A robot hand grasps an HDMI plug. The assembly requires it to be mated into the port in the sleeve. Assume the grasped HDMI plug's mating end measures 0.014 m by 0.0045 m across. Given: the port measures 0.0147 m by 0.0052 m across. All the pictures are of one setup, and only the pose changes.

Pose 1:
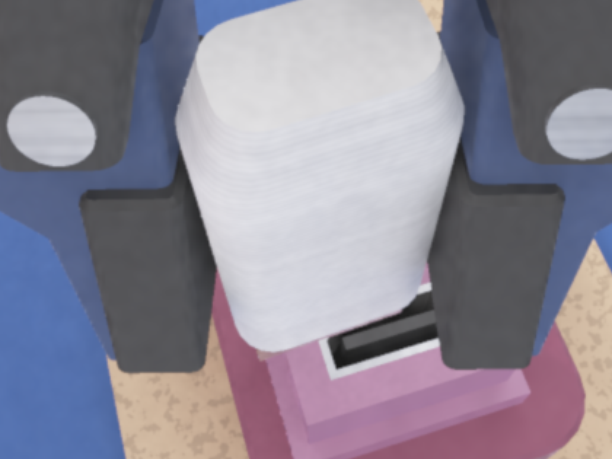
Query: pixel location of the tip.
(323,315)
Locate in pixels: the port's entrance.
(394,326)
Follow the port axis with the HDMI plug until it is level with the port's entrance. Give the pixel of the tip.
(323,344)

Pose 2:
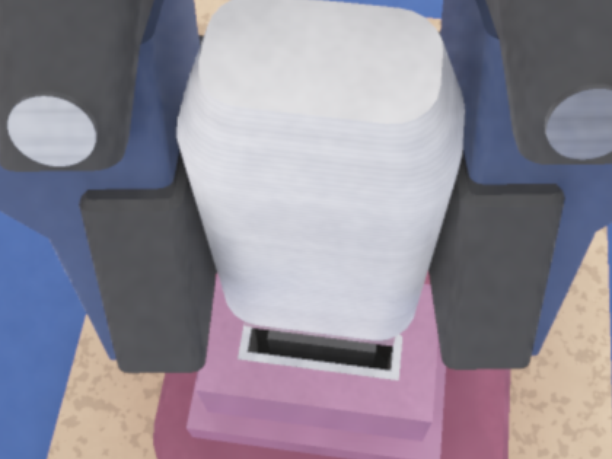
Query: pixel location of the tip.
(321,313)
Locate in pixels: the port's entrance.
(322,336)
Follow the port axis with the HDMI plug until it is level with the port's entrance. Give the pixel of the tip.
(322,337)

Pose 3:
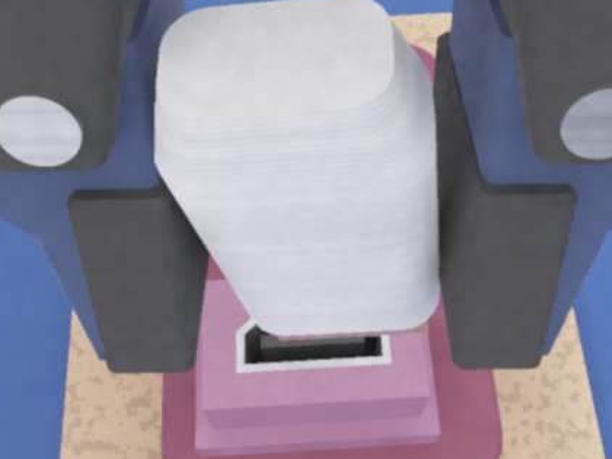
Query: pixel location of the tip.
(352,314)
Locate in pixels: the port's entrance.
(312,336)
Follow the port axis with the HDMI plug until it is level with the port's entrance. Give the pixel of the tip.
(349,349)

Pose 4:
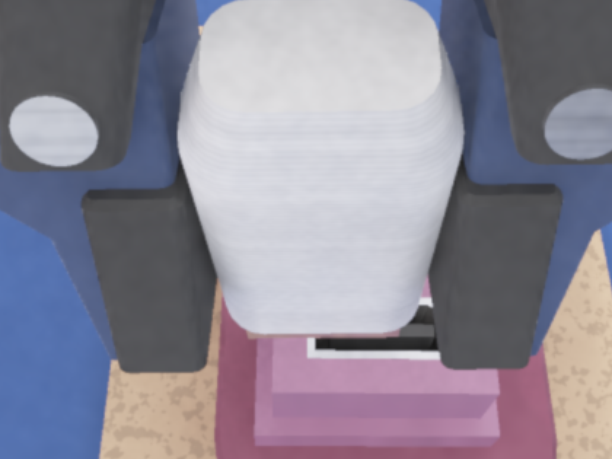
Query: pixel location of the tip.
(322,315)
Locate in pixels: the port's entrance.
(383,327)
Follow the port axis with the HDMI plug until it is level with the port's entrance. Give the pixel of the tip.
(318,351)

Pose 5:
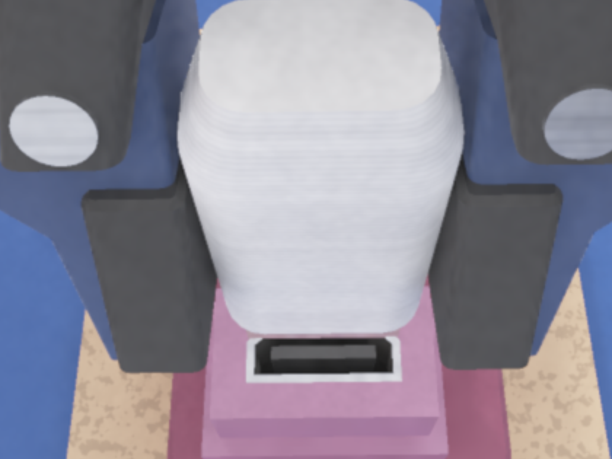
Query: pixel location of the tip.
(322,315)
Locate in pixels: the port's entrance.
(323,349)
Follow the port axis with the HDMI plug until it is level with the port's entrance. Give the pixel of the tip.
(323,349)

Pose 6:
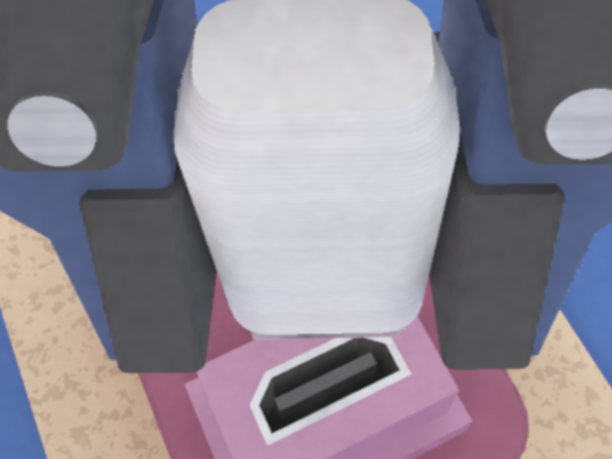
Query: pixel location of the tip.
(327,315)
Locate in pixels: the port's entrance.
(325,379)
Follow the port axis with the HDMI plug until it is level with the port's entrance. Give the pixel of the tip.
(328,348)

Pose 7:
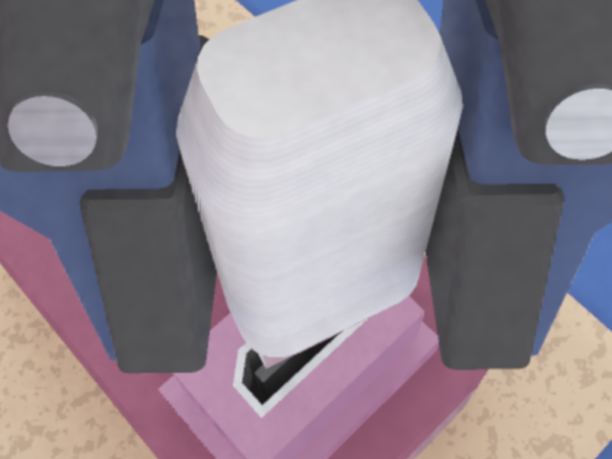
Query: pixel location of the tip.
(322,315)
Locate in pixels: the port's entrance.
(298,338)
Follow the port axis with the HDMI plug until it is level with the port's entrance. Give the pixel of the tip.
(323,343)
